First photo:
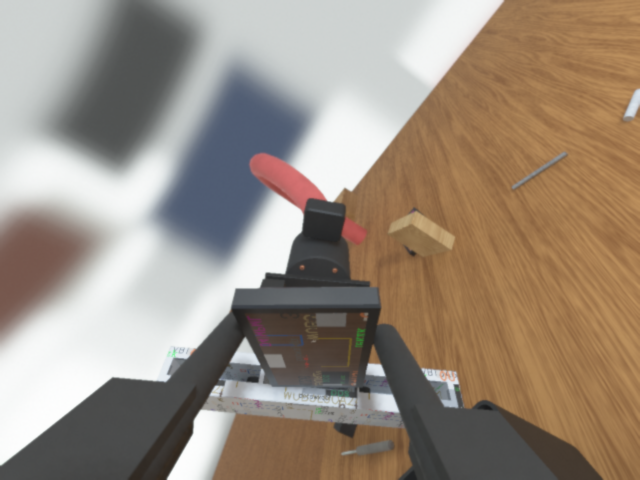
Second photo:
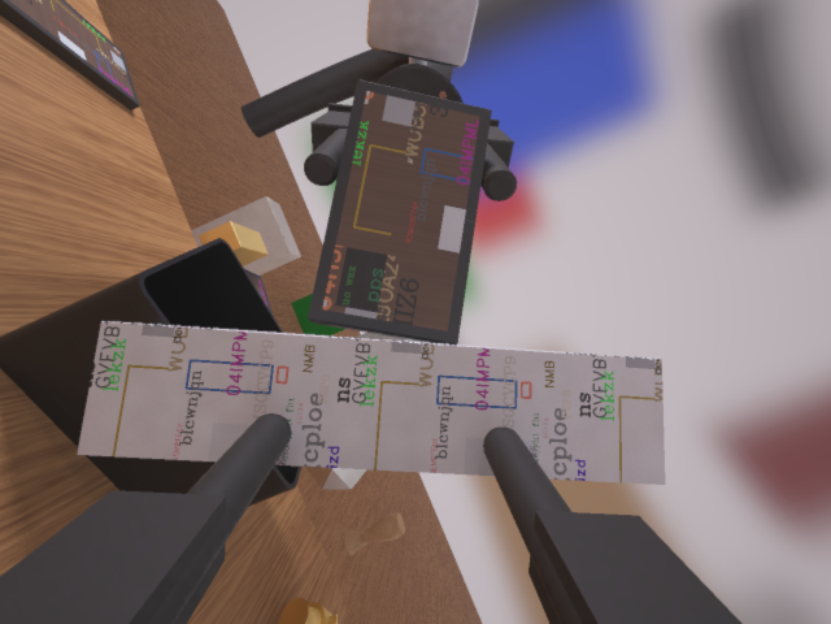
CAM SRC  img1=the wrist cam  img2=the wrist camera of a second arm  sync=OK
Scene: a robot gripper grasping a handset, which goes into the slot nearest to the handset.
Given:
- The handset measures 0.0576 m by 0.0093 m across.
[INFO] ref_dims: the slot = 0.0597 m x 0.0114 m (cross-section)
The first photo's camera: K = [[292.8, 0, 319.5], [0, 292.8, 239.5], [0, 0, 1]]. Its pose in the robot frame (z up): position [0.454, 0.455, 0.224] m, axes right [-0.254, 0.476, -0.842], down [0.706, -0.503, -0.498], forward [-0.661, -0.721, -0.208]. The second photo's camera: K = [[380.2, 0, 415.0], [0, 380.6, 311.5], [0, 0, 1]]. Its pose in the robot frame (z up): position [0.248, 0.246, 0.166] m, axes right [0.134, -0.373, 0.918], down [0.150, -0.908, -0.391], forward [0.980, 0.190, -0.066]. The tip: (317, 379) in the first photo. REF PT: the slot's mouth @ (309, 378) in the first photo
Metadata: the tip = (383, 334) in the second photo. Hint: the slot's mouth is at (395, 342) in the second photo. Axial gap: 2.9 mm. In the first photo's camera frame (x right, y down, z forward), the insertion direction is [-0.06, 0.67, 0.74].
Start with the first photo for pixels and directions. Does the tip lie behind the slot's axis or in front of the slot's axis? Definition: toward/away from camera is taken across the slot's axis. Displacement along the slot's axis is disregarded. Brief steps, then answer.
The first photo: tip at (317, 379), slot at (309, 378)
The second photo: tip at (383, 334), slot at (395, 342)
Let g be the gap along the axis, d the offset away from the first photo's camera, and s the offset to the right in the first photo
s ≈ 5.0 mm
In the first photo it looks -0.2 mm out along the axis: 0.29 g + 0.96 d - 0.04 s = -0.2
In the second photo it looks 2.8 mm out along the axis: 1.0 g + 0.06 d = 2.8
Solving: g = 2.9 mm, d = -0.9 mm
Answer: In front
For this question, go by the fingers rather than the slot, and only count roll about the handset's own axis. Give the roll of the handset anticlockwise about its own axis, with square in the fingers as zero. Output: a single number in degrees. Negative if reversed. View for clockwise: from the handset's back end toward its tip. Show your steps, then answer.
Across its tip, its midline runs from (274, 379) to (360, 380)
Square in the fingers, that would run from (274, 377) to (360, 382)
So it's rolled about 3° anticlockwise
Answer: 3
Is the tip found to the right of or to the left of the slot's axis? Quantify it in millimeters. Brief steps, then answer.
Tip at (317, 379), slot at (309, 378)
Gap along the axis ≈ 2.9 mm
Pushed straight in, it lands at (316, 381)
Its miss has a component of 7.7 px to the right
Scale that way ≈ 1.52 px/mm
Offset = 7.7 / 1.52 = 5.1 mm
Answer: Right, 5.1 mm
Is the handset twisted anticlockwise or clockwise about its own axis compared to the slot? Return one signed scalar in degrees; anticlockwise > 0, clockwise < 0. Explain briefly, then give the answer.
Across its tip, its midline runs from (274, 379) to (360, 380)
Matched to the slot, that would run from (274, 377) to (360, 382)
So it's rolled about 3° anticlockwise
Answer: 3
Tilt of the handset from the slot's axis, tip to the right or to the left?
Right
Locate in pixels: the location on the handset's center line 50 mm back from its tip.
(312, 349)
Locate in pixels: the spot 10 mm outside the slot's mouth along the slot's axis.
(310, 373)
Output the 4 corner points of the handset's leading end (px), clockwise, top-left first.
(275, 373), (359, 374), (360, 386), (273, 385)
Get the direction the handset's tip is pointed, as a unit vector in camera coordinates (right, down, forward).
[0.04, 0.67, 0.74]
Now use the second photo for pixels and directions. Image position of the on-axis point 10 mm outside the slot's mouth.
(397, 317)
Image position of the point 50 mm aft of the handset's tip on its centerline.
(404, 214)
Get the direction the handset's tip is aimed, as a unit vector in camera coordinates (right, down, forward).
[-0.16, 0.97, -0.15]
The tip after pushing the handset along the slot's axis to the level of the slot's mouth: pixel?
(382, 342)
